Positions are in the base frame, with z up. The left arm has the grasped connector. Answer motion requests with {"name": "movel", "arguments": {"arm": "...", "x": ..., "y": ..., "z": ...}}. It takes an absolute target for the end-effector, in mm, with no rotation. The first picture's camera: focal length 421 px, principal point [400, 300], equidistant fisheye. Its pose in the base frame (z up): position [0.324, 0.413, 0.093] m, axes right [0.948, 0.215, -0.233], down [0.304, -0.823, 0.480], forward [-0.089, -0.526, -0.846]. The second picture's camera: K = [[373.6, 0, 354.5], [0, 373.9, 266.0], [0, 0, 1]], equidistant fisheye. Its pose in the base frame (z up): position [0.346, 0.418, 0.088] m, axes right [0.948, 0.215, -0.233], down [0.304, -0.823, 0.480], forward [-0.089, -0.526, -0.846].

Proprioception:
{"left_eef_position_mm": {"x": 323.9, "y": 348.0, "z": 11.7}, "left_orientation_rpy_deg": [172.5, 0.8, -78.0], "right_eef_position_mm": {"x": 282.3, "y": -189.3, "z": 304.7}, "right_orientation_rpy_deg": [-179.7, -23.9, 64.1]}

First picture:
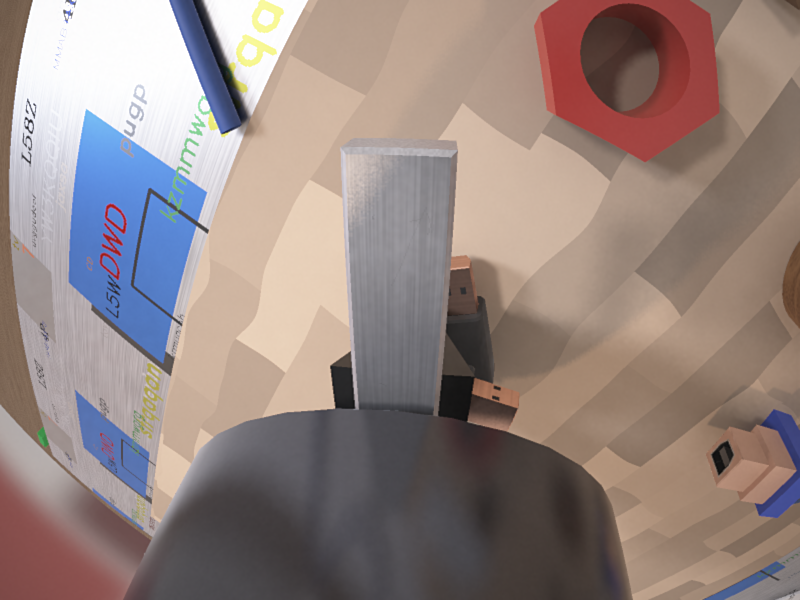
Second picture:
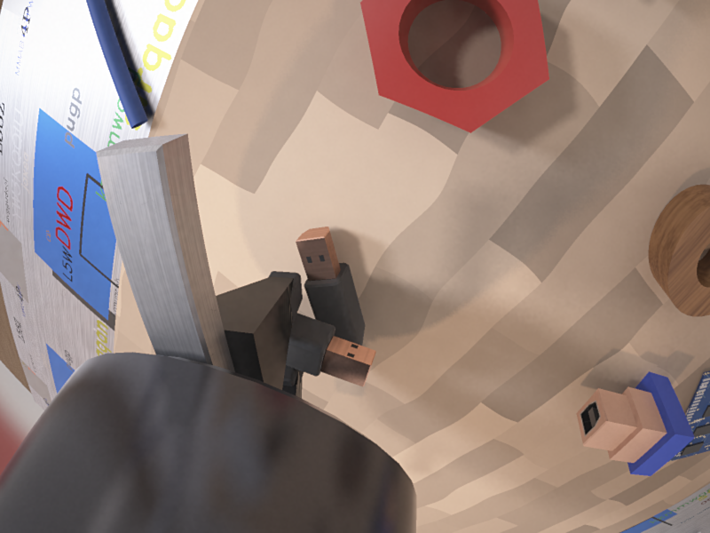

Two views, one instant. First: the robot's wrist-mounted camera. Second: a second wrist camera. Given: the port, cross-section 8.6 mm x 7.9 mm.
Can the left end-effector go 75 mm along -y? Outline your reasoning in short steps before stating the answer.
Now at {"x": 323.9, "y": 348.0, "z": 11.7}
Move by {"x": 0.0, "y": -75.0, "z": 0.0}
x: 323.9 + 0.0 = 323.9
y: 348.0 - 75.0 = 273.0
z: 11.7 + 0.0 = 11.7
Answer: {"name": "movel", "arguments": {"arm": "left", "x": 323.9, "y": 273.0, "z": 11.7}}
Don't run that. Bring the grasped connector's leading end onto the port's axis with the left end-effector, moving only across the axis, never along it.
{"name": "movel", "arguments": {"arm": "left", "x": 323.9, "y": 348.0, "z": 7.9}}
